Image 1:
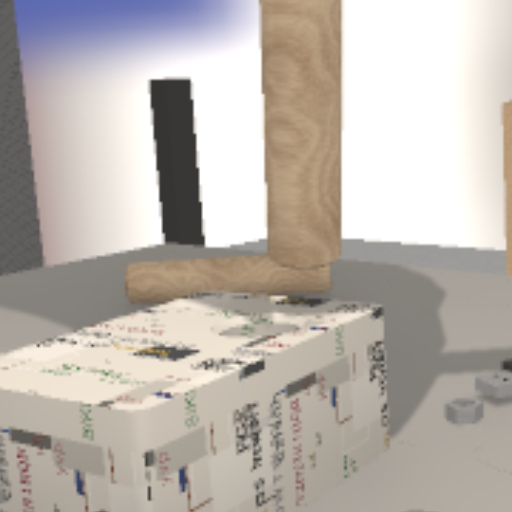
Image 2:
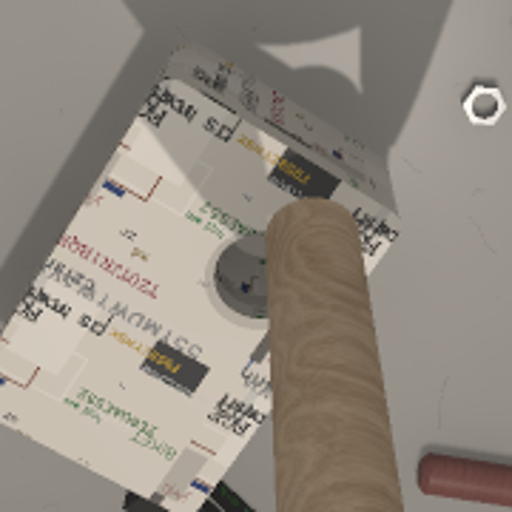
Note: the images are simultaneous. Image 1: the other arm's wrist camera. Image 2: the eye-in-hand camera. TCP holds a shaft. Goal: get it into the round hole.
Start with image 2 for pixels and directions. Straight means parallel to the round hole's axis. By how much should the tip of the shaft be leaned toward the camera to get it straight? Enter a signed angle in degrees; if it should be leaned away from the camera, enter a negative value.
-13°
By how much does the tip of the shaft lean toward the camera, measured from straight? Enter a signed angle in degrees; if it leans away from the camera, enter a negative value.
13°
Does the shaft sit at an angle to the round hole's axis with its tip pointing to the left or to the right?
left
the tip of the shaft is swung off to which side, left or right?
left
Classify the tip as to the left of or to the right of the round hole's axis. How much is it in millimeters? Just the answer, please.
11.2 mm right
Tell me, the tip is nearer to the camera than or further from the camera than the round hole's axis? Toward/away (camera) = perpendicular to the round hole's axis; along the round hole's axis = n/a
nearer
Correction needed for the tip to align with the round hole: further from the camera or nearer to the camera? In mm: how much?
18.2 mm further
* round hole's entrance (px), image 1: x=259, y=324
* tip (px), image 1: x=304, y=256
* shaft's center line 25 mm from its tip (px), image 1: x=303, y=168
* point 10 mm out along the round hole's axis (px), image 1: x=256, y=286
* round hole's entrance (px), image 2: x=259, y=280
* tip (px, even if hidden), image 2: x=312, y=233
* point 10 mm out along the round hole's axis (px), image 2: x=257, y=299
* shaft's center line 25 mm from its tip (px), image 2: x=319, y=307
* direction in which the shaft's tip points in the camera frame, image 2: [-0.07, -0.55, 0.83]
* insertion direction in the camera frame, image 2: [-0.02, -0.34, 0.94]
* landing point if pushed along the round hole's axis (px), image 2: x=311, y=210
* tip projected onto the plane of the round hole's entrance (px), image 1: x=307, y=307
